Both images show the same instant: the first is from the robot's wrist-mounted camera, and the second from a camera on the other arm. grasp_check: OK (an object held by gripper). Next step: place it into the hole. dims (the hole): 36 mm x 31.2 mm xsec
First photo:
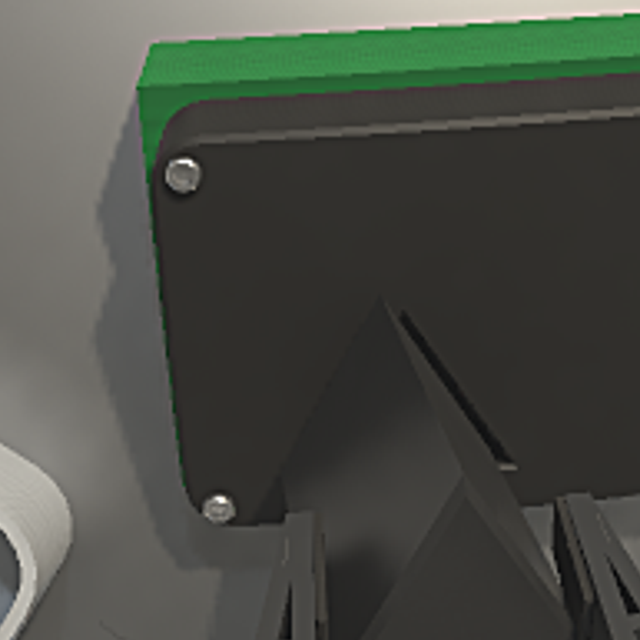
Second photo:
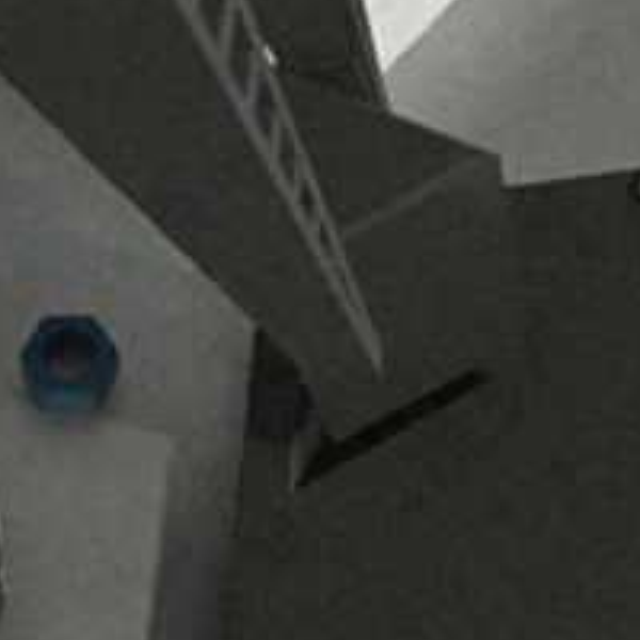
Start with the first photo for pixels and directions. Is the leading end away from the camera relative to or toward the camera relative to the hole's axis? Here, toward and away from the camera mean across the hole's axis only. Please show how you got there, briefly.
The first photo: leading end at [382, 404], hole at [406, 424]
The second photo: leading end at [401, 345], hole at [361, 388]
Let g be the gap along the axis, d the offset away from the first photo's camera, and s the offset to the right in the first photo
s ≈ -3.4 mm
In the first photo it looks -3.7 mm out along the axis: 0.56 g + 0.83 d + 0.01 s = -3.7
In the second photo it looks 9.0 mm across the axis (right is positive): -0.92 d - 0.4 s = 9.0
Solving: g = 5.8 mm, d = -8.3 mm
Answer: toward
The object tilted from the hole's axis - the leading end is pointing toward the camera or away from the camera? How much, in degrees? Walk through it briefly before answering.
If it were straight, the object would be seen about 33° from end-on
It's seen about 28° from end-on
Its tail end leans 33 - 28 = 5° toward the camera, so its leading end points away from the camera
Answer: away, 5 degrees
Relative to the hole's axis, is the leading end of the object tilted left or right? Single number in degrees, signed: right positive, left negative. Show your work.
Leading end at [382, 404]
50 mm back along its center line: [450, 578]
If it were straight, that would be at [407, 614]
The difference has a component of 47.5 px right
At about 8.01 px/mm, that's 47.5 / 8.01 = 5.9 mm
Its tail end leans asin(5.9 / 50) = 7° that way, so its leading end points left
Answer: -7
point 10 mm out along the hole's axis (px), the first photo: [411, 459]
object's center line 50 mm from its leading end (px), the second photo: [349, 197]
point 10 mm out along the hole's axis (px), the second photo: [344, 359]
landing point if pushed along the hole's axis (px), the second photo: [410, 362]
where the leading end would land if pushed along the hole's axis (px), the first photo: [380, 385]
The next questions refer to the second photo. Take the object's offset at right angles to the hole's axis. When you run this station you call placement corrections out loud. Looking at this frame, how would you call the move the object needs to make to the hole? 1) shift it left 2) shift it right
1
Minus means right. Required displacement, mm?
9.0 mm
